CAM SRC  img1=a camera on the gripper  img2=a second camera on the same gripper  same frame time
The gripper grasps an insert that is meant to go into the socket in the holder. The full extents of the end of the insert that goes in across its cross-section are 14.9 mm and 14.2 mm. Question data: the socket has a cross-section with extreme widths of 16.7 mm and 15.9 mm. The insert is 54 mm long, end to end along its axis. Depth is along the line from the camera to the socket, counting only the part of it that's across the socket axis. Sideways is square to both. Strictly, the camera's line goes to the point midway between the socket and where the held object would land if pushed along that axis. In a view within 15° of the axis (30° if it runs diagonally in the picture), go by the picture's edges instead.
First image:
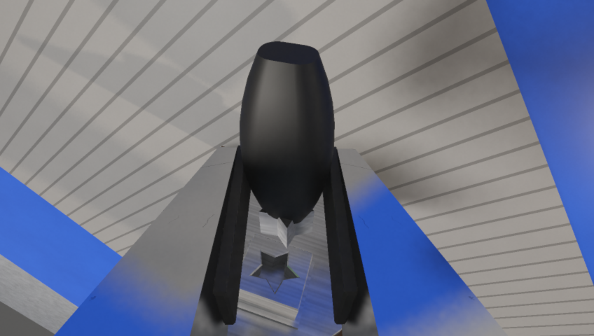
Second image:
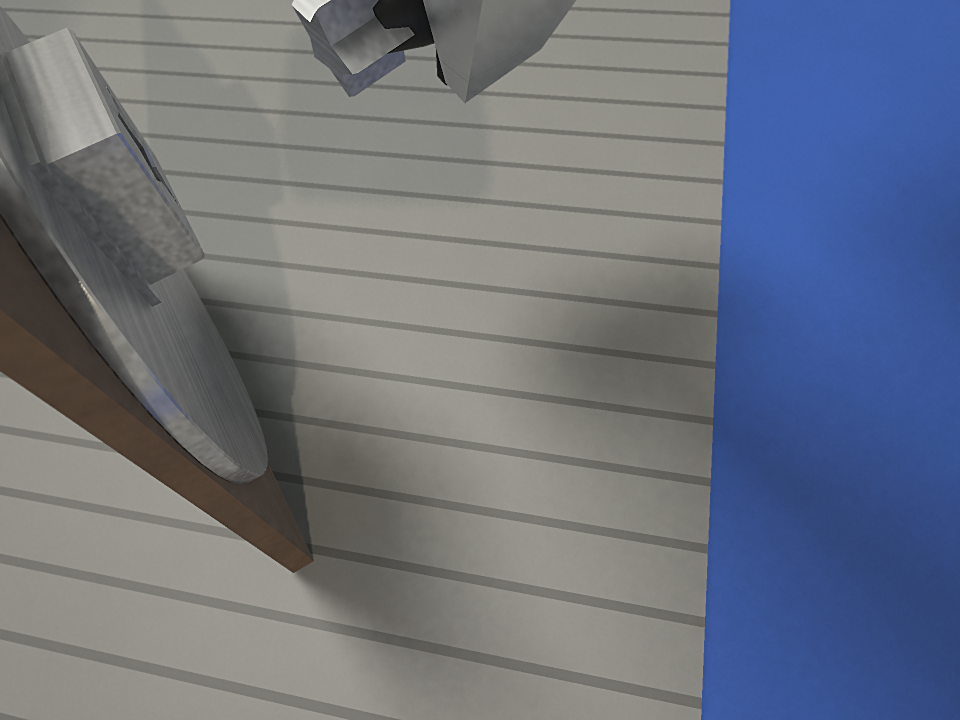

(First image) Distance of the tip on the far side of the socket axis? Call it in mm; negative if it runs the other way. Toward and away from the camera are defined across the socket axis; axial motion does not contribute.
-2.3
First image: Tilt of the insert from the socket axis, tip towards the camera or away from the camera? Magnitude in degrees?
away, 4.0°
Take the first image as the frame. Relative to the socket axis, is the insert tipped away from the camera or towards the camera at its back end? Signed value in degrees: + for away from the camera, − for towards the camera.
-4.0
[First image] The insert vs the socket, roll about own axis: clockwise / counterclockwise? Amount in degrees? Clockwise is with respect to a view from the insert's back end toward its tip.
clockwise, 0.5°
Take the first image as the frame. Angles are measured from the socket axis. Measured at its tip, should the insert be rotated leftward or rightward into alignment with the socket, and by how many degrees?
Leftward, 8.1°
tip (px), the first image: [286, 226]
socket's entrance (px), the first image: [274, 268]
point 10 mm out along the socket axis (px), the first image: [278, 254]
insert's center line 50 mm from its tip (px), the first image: [287, 73]
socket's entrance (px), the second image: [141, 147]
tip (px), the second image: [324, 50]
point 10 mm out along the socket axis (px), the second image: [208, 117]
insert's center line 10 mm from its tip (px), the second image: [379, 13]
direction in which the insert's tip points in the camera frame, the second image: [-0.77, 0.61, -0.17]
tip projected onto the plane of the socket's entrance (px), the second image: [133, 135]
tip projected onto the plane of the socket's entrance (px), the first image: [273, 274]
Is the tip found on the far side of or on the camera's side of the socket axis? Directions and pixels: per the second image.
camera's side
